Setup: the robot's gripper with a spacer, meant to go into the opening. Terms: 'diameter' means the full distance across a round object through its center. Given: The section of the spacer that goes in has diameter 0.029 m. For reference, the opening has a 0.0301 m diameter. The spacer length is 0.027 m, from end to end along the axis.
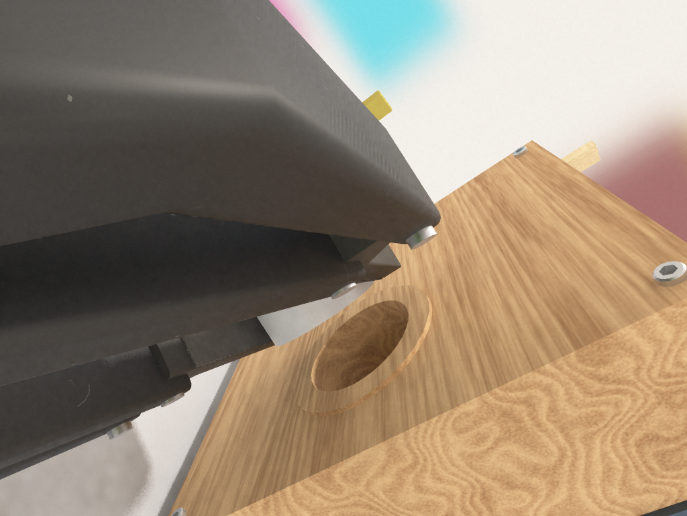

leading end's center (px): [325, 312]
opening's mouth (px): [358, 342]
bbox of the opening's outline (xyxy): [311, 300, 408, 391]
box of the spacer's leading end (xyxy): [275, 281, 373, 346]
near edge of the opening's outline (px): [378, 366]
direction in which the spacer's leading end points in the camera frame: [0.54, 0.84, 0.03]
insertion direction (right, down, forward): [0.60, 0.74, 0.30]
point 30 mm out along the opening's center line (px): [281, 254]
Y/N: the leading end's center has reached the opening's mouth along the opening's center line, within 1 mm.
no
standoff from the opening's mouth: 1.09 cm
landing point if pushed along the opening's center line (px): [351, 342]
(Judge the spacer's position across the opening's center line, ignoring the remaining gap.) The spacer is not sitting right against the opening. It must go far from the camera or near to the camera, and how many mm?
Near to the camera, by 3.0 mm.
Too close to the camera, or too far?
Too far.
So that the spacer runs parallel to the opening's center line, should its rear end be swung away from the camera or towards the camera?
towards
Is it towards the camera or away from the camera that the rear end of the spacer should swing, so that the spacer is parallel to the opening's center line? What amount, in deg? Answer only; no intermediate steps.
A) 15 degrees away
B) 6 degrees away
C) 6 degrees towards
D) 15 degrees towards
D
